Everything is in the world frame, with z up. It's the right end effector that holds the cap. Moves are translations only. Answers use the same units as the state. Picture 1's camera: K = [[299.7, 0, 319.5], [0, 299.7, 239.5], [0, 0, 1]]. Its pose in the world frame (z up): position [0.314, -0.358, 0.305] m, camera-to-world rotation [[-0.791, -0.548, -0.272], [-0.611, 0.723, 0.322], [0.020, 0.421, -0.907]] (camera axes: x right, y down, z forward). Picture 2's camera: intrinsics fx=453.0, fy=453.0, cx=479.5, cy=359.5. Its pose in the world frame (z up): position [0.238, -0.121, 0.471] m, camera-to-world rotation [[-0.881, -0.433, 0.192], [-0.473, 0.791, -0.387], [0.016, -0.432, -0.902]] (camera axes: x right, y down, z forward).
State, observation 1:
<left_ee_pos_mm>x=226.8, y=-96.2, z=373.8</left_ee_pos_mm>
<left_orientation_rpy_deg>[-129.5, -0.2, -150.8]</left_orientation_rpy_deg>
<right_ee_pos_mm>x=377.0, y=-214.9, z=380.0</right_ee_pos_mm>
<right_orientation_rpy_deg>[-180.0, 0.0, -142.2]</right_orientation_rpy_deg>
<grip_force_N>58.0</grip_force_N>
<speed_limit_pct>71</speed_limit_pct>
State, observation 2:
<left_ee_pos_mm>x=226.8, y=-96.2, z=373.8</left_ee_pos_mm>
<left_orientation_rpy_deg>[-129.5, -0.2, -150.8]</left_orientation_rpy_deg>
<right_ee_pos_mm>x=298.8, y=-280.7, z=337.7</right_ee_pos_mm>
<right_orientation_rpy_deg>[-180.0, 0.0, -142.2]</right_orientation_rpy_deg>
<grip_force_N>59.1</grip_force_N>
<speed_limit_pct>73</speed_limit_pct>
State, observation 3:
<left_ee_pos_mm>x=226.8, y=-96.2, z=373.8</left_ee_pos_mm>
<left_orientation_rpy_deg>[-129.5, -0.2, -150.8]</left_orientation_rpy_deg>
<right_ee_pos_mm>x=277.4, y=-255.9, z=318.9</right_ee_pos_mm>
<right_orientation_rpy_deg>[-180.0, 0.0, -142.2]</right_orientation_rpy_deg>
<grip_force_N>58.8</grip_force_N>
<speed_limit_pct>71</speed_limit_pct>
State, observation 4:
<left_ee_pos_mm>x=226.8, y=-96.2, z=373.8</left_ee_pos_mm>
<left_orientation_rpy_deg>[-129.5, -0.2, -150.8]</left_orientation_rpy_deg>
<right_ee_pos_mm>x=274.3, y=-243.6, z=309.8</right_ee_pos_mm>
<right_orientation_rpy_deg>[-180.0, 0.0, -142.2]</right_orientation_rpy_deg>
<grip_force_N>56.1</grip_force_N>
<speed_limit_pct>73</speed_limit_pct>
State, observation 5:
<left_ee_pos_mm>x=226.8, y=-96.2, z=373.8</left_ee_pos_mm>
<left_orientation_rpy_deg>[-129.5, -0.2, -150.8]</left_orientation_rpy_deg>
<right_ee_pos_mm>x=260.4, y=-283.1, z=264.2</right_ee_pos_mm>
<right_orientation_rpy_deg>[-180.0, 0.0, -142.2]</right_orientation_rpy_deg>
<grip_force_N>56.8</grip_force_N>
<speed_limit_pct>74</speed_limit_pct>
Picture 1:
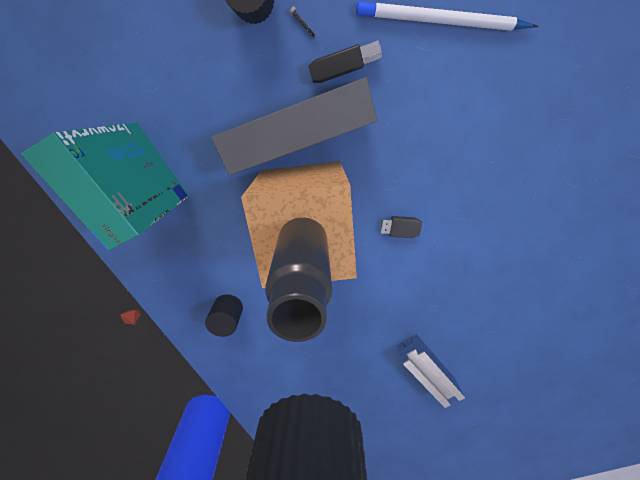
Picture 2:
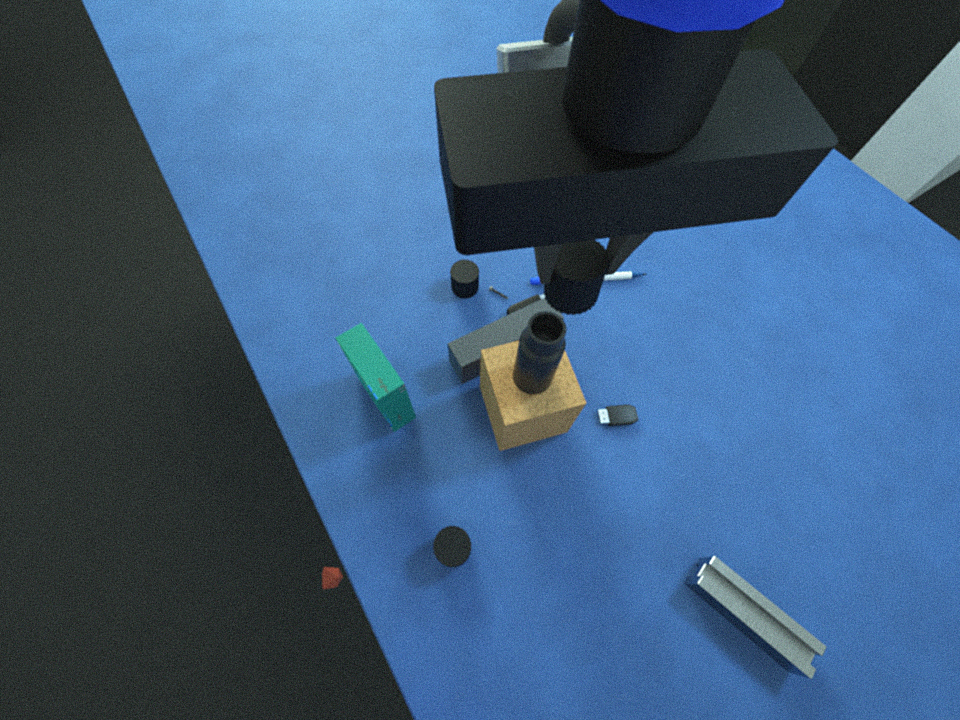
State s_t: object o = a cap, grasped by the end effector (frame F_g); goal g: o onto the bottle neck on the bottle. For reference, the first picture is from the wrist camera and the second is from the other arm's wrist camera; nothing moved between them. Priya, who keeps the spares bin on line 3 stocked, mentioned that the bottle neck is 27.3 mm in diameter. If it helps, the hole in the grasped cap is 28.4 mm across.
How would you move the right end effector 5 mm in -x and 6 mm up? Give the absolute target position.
x=255.4, y=-283.1, z=270.2
